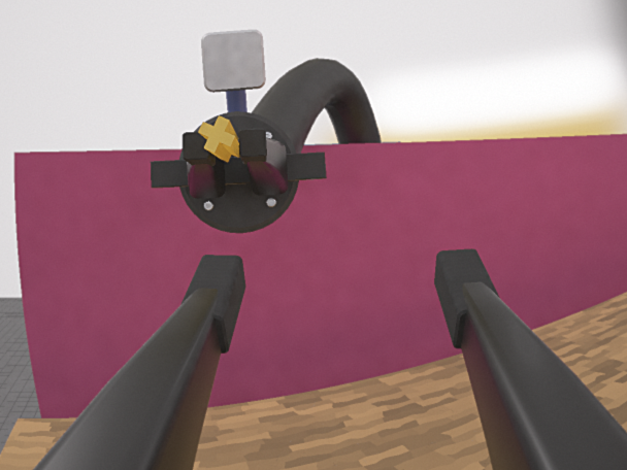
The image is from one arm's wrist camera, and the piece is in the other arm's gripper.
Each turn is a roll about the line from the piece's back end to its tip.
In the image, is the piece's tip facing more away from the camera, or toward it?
Toward
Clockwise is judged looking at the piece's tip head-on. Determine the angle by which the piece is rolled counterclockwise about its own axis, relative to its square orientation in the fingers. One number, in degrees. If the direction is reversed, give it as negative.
-27
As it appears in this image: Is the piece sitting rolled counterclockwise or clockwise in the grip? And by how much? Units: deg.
Clockwise, 27°
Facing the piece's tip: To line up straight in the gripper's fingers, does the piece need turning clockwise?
No
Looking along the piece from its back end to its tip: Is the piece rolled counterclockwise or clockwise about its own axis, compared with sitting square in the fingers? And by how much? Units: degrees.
Counterclockwise, 27°
